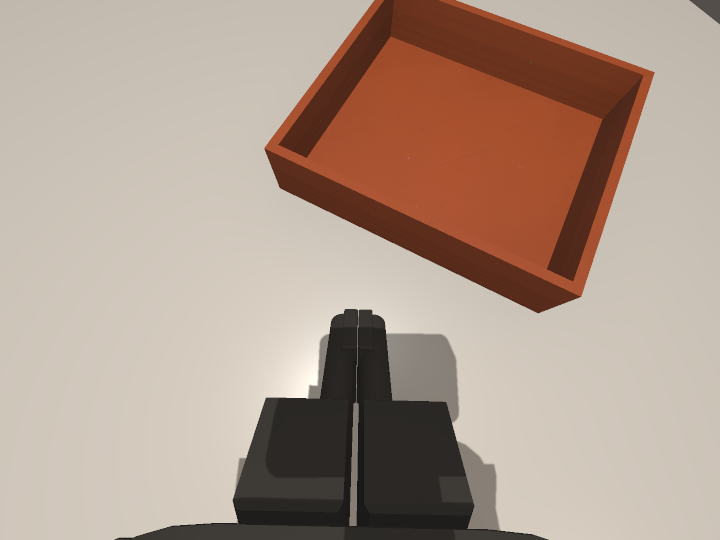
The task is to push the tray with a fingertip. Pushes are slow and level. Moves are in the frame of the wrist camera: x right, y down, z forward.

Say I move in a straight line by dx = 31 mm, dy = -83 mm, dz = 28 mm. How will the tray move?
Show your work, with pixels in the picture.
The push goes from [357, 336] to [427, 139].
In the picture, it goes mostly up.
The center of mass is at [456, 140]. Projected to the push's height, it's at [459, 132].
The push's line passes left of the center of mass.
Pushing up, left of the center of mass, turns it clockwise.
Answer: It slides, and turns clockwise by about 10° (seen from above).
